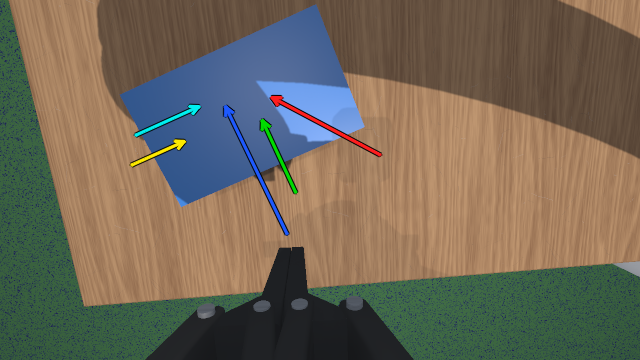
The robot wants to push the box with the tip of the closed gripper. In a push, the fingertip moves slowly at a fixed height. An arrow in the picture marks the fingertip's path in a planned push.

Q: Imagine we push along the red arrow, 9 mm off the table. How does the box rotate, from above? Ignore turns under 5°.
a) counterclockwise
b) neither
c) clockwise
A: a
